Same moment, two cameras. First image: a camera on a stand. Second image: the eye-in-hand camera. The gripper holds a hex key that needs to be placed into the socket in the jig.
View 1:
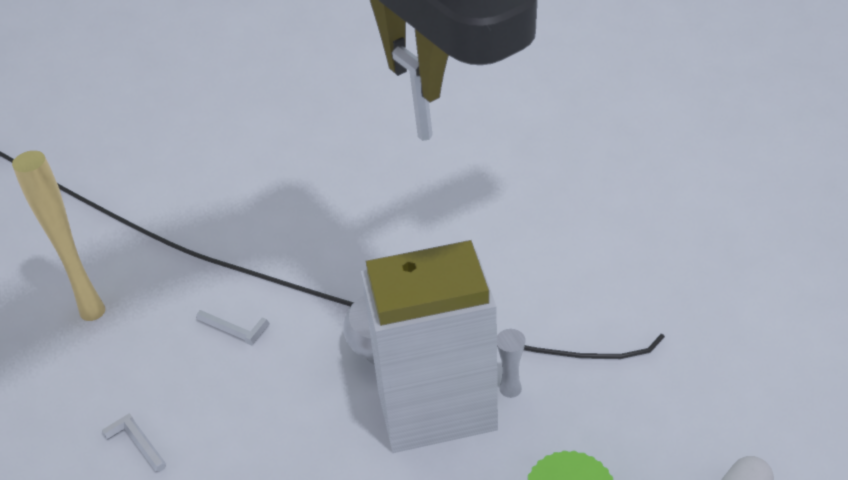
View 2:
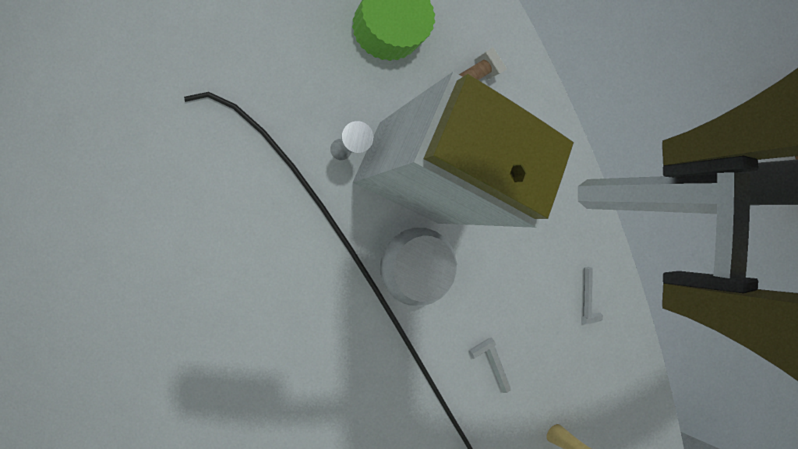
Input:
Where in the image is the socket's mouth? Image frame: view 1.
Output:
(409, 266)
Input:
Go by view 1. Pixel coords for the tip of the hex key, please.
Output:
(425, 136)
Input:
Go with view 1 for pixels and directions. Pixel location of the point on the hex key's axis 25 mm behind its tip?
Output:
(420, 100)
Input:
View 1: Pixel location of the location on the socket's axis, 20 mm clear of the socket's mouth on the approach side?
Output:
(406, 242)
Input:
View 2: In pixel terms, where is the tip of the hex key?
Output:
(585, 194)
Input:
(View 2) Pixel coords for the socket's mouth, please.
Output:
(518, 173)
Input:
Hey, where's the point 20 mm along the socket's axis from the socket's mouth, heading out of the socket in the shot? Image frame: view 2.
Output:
(544, 169)
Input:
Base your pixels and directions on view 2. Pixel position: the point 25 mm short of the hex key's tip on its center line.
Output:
(655, 193)
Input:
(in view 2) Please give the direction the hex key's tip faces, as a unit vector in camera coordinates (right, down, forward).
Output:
[-0.33, -0.05, 0.94]
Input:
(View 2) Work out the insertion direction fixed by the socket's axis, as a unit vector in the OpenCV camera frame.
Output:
[-0.31, -0.02, 0.95]
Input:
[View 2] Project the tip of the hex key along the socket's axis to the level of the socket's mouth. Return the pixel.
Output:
(466, 201)
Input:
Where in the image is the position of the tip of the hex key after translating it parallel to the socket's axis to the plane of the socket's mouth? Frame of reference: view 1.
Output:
(432, 233)
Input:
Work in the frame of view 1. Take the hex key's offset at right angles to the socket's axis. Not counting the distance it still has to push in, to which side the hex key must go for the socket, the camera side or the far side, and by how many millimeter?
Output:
To the camera side, 24.8 mm.
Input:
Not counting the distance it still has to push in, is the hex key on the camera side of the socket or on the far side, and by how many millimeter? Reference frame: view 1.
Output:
On the far side, 24.8 mm.
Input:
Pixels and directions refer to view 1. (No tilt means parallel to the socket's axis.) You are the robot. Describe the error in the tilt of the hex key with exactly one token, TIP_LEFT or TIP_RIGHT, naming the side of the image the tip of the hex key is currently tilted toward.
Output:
TIP_RIGHT
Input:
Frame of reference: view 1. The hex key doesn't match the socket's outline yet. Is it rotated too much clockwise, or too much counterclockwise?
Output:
It's rotated too much counterclockwise.
